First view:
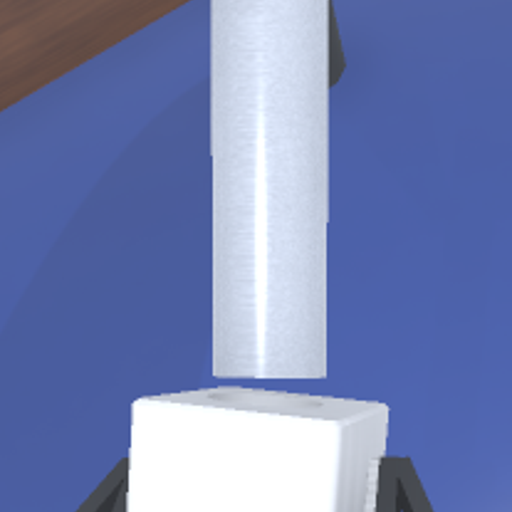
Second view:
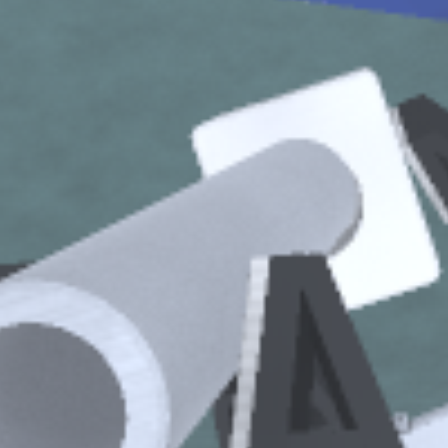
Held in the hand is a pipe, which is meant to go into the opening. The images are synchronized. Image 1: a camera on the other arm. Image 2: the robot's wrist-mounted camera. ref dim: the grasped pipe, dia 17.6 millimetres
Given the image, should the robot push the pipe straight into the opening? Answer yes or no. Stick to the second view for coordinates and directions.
No. Swing the pipe's tail end 5° right, pivoting on its leading end. Move the pipe 0.9 mm right and 1.9 mm down in the image. Then push it straight in.
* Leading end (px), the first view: (270, 376)
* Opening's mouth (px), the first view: (265, 400)
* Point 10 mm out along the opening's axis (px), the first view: (270, 335)
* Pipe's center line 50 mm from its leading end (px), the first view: (270, 50)
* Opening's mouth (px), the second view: (305, 205)
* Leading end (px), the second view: (298, 195)
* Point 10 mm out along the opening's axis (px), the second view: (302, 213)
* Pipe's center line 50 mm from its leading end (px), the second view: (243, 241)
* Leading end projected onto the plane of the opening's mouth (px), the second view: (299, 193)
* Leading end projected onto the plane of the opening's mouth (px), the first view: (268, 398)
